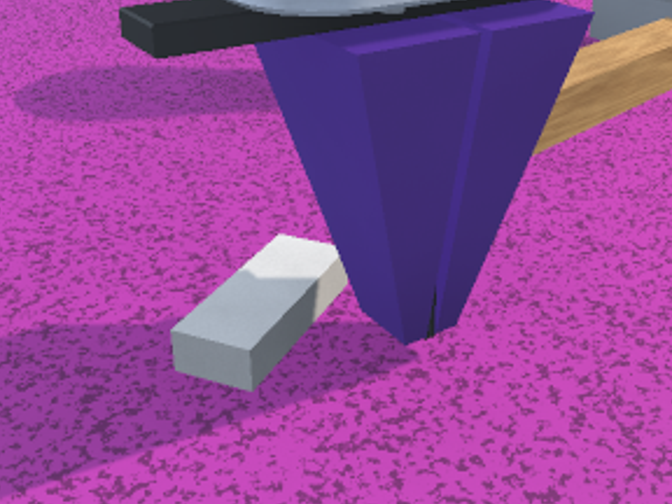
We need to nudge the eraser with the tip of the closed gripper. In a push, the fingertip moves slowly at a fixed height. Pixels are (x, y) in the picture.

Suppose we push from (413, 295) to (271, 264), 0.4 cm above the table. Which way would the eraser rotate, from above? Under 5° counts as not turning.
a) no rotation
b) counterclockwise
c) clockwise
b
